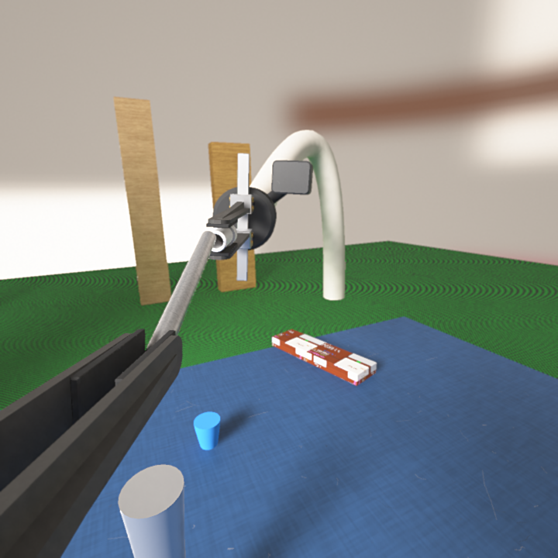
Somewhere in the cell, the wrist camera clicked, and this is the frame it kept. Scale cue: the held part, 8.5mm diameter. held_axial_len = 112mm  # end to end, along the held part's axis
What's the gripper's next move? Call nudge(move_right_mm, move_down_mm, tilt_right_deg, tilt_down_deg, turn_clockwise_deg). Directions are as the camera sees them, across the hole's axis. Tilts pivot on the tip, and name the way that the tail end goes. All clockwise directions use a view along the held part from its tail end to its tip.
nudge(1.3, 4.5, 2, -22, 0)
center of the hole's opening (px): (215, 241)
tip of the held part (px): (208, 237)
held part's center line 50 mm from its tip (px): (183, 294)
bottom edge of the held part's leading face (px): (209, 243)
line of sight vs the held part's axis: 33.4°
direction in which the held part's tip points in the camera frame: [0.05, -0.61, 0.79]
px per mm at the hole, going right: 1.6
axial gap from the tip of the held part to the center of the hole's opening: 11.9 mm
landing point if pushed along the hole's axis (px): (213, 234)
